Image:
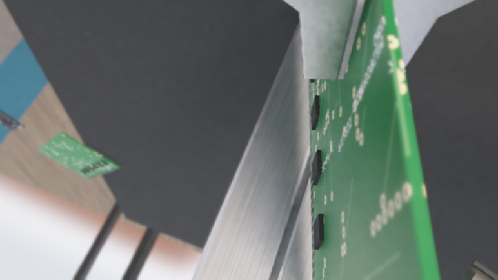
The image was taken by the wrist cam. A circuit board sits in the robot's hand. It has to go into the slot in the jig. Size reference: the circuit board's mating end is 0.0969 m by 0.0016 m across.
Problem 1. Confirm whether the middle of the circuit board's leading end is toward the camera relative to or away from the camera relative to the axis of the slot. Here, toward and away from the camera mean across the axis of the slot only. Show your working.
Leading end at [312, 134], slot at [316, 142]
Gap along the axis ≈ 7.6 mm
Pushed straight in, it lands at [309, 148]
Its miss has a component of 7.0 px toward the camera
Scale that way ≈ 3.13 px/mm
Offset = 7.0 / 3.13 = 2.2 mm
=> Toward
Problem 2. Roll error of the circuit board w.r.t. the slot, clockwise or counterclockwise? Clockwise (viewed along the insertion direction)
Counterclockwise
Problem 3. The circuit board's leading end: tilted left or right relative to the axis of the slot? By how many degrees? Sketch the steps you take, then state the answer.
Leading end at [312, 134]
20 mm back along its center line: [325, 93]
If it were straight, that would be at [321, 91]
The difference has a component of 3.8 px right
At about 4.47 px/mm, that's 3.8 / 4.47 = 0.9 mm
Its back end leans asin(0.9 / 20) = 3° that way, so its leading end points left
=> Left, 3°
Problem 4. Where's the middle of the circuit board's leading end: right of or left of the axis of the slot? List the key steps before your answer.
Leading end at [312, 134], slot at [316, 142]
Gap along the axis ≈ 7.6 mm
Pushed straight in, it lands at [309, 148]
Its miss has a component of 5.7 px left
Scale that way ≈ 3.6 px/mm
Offset = 5.7 / 3.6 = 1.6 mm
=> Left
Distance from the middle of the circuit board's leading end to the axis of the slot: 2.7 mm
